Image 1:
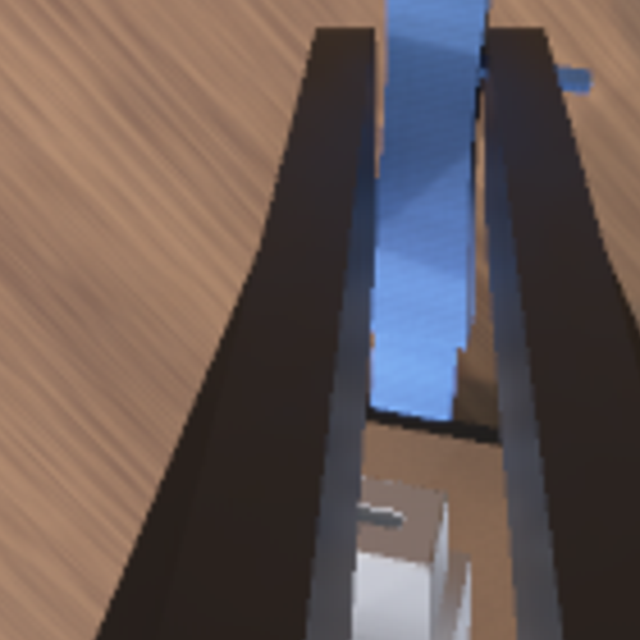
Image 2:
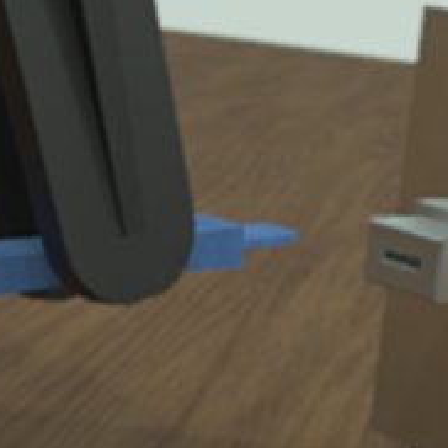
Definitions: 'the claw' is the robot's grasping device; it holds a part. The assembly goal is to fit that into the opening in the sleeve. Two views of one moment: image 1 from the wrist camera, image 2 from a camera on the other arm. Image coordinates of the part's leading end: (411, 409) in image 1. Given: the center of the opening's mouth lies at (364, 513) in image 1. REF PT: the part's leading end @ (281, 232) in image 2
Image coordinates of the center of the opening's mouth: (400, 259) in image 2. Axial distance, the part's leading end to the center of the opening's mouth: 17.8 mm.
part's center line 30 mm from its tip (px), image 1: (432, 109)
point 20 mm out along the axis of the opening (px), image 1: (361, 352)
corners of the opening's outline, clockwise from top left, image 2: (383, 248), (420, 259), (418, 271), (381, 259)
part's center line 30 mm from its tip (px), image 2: (80, 257)
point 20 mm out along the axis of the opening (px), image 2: (291, 265)
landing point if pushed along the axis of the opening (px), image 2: (377, 229)
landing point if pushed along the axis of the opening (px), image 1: (411, 554)

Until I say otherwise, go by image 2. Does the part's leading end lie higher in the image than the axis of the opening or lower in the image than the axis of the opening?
higher

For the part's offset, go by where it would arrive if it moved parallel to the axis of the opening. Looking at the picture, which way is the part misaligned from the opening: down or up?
Up

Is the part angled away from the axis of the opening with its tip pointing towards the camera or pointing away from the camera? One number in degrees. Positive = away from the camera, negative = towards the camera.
-3

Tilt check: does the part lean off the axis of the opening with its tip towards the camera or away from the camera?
towards

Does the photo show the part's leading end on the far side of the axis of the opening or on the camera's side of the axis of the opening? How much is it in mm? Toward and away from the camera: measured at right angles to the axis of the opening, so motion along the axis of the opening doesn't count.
far side, 4 mm

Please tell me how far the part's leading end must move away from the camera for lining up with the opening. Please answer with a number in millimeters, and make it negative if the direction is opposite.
-4

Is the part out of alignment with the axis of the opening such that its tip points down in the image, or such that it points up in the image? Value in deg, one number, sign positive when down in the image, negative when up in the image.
-4

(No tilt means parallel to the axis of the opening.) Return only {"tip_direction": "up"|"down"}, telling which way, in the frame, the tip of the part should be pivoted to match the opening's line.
{"tip_direction": "down"}

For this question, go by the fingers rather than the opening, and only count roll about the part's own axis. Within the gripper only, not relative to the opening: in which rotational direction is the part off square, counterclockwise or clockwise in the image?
Clockwise

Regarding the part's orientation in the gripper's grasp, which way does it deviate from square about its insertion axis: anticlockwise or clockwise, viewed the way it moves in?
Clockwise

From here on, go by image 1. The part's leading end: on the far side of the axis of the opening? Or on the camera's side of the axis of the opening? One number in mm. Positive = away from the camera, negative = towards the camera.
-4

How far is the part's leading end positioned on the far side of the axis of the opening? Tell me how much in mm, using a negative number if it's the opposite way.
-4
